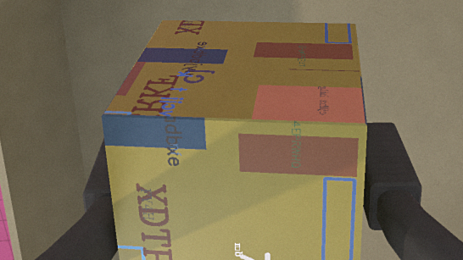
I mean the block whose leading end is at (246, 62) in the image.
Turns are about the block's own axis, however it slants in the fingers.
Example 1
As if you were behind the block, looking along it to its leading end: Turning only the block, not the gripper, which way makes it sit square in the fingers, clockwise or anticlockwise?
clockwise
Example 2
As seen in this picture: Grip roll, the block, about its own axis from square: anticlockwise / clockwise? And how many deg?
clockwise, 7°
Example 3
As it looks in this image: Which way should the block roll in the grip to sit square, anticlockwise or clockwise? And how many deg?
anticlockwise, 7°
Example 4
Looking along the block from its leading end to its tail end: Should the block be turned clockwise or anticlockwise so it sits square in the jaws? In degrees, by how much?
anticlockwise, 7°
